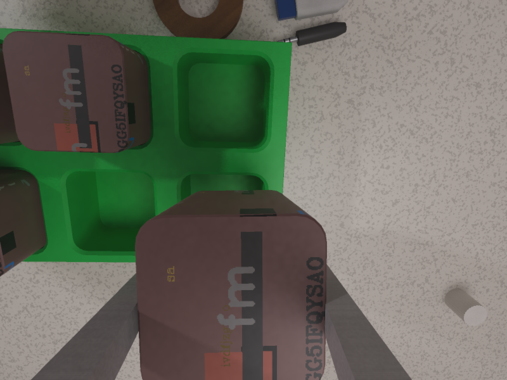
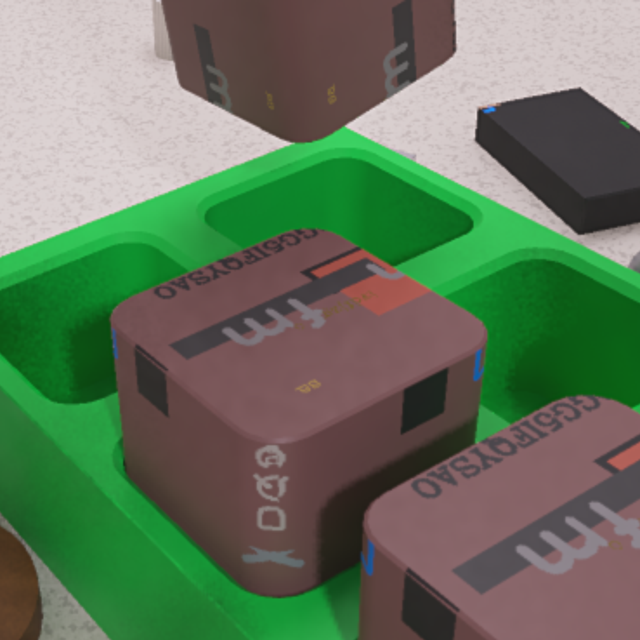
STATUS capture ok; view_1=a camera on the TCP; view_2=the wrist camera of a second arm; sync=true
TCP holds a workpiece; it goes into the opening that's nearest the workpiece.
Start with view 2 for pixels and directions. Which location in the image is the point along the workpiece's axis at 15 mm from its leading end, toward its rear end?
(306, 7)
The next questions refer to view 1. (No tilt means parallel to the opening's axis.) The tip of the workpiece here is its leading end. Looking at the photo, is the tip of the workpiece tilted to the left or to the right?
To the right.
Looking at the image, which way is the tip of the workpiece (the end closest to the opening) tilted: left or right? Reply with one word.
right
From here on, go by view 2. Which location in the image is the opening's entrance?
(336, 212)
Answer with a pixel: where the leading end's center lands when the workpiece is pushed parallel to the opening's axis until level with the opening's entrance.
(312, 198)
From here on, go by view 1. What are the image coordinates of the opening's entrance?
(222, 215)
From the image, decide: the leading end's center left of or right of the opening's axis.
Right
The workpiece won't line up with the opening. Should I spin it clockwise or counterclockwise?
Spin it 2° clockwise.
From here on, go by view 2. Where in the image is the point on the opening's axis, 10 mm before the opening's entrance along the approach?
(337, 176)
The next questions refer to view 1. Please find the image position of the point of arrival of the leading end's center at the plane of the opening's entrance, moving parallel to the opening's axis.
(237, 216)
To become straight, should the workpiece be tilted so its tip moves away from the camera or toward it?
It should be tilted so its tip moves toward the camera.
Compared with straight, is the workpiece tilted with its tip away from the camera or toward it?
It's tilted with its tip away from the camera.
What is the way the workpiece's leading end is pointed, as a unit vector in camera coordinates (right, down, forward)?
[-0.03, -0.09, 1.00]
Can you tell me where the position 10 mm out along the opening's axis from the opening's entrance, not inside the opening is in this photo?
(221, 221)
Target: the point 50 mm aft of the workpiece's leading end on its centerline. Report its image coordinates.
(235, 275)
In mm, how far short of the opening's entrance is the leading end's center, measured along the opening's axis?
35.7 mm
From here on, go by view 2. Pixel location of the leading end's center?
(313, 65)
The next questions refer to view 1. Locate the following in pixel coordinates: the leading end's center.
(237, 239)
